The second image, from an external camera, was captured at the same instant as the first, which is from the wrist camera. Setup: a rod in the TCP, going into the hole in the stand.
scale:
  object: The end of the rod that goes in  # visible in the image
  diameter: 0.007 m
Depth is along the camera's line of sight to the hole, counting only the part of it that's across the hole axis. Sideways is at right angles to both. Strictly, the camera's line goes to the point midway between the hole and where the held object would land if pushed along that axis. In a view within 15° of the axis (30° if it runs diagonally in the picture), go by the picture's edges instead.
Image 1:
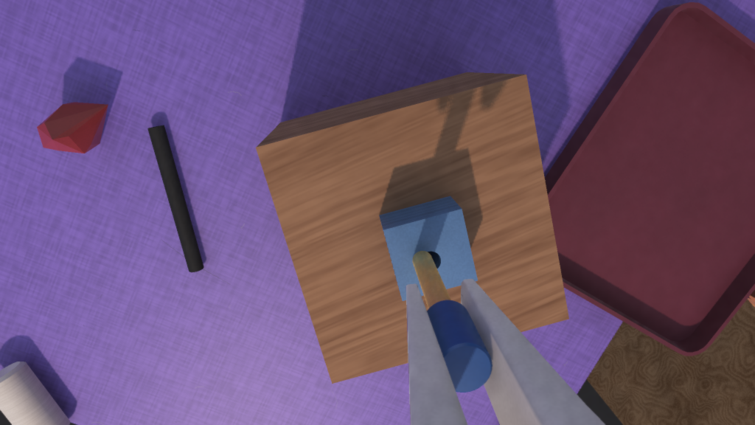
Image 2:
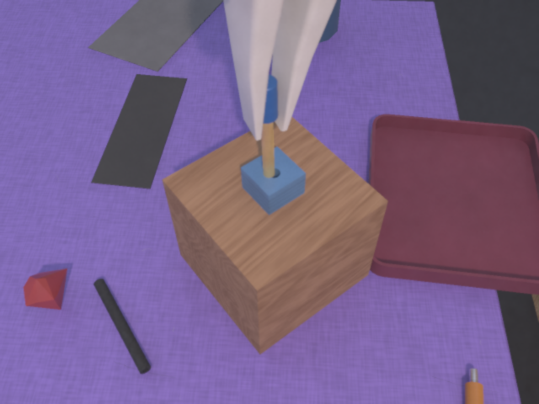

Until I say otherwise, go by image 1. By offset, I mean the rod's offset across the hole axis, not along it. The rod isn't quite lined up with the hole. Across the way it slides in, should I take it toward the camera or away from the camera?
away

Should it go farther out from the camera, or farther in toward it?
Farther out from the camera, 1.9 mm.

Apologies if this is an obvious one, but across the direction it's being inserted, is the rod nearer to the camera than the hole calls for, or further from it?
nearer

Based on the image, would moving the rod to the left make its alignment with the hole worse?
Yes

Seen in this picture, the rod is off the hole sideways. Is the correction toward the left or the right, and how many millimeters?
Toward the right, 2.4 mm
